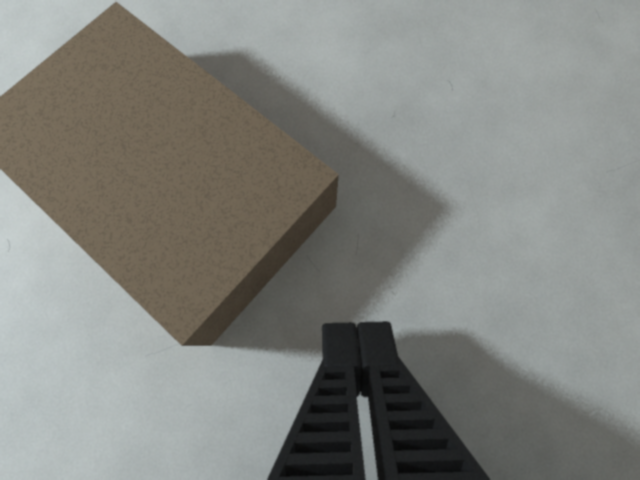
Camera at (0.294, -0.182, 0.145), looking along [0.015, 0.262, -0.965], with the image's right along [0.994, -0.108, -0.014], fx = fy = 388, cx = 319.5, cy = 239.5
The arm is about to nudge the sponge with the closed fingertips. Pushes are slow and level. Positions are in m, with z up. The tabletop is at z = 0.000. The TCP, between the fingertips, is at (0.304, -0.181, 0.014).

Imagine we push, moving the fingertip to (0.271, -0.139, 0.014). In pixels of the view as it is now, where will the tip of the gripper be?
(247, 226)

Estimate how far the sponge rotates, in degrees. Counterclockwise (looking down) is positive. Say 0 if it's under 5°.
0
